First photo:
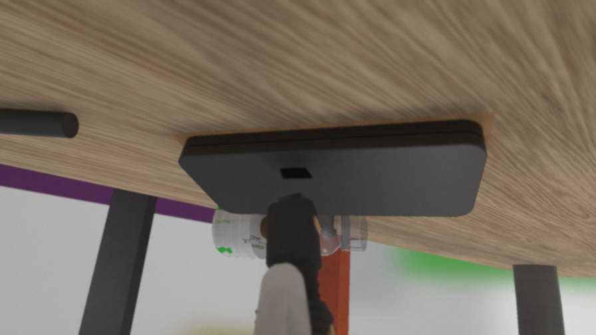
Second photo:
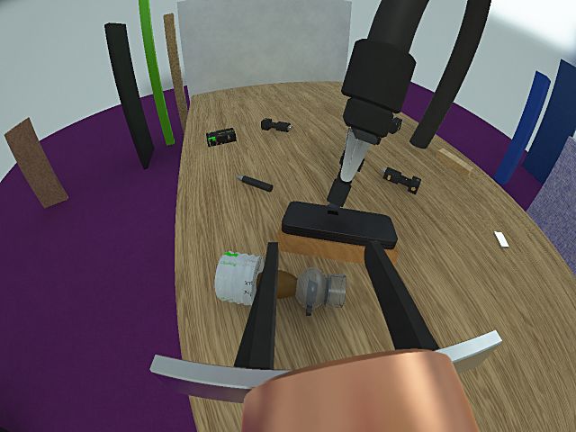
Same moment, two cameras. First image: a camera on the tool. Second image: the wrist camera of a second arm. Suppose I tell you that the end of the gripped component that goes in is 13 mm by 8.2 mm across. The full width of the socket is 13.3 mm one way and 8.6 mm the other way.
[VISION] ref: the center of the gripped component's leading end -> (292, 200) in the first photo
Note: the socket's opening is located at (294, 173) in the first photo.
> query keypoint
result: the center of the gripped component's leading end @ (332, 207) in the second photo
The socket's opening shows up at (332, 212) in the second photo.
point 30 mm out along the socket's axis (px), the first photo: (283, 241)
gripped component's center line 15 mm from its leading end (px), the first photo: (293, 231)
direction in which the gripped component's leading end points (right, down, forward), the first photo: [-0.04, -0.71, 0.70]
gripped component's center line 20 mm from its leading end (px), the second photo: (339, 190)
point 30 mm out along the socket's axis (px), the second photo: (337, 188)
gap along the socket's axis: 9.8 mm
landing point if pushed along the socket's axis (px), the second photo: (331, 214)
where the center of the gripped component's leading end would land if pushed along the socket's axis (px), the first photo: (295, 180)
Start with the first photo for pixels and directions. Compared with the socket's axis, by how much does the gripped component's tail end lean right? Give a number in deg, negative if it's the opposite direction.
9
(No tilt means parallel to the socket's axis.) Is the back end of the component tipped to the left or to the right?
right
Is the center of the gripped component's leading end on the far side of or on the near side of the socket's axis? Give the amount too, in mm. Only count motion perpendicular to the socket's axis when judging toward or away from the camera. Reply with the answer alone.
far side, 5.5 mm
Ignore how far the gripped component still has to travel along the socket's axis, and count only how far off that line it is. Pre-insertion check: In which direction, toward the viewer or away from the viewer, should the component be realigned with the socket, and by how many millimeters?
Toward the viewer, 5.5 mm
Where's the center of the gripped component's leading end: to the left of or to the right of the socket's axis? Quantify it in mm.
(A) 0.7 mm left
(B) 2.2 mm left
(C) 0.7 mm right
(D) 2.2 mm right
C
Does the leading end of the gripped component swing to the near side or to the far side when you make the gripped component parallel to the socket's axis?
near side
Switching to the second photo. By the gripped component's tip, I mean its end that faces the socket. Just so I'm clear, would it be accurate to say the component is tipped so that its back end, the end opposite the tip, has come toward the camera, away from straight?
No
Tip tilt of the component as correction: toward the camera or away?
As correction, the tip should be tilted 9° away from the camera.
